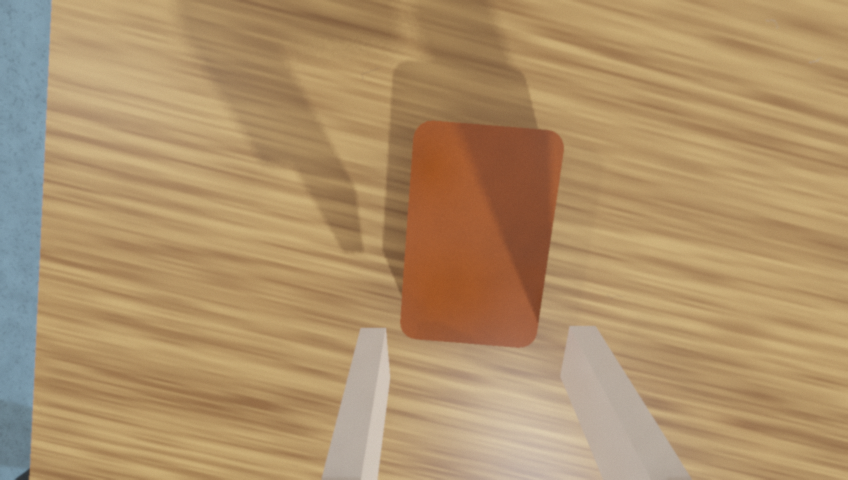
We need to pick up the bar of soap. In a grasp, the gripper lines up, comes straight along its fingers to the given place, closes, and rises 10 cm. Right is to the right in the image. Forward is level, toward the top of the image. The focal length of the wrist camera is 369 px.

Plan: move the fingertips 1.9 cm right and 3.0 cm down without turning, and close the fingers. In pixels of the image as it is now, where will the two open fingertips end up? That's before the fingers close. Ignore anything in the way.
(437, 318) and (582, 317)

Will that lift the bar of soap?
No.
